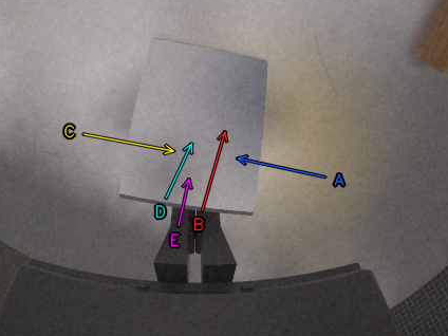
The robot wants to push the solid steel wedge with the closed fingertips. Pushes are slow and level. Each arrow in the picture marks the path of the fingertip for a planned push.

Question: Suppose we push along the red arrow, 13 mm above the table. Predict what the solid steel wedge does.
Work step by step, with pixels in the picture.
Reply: The push goes from (202, 210) to (224, 132).
In the picture, it goes mostly up.
The center of mass is at (196, 130).
The push's line passes right of the center of mass.
Pushing up, right of the center of mass, turns it counterclockwise.
Answer: It slides, and turns counterclockwise by about 30° (seen from above).
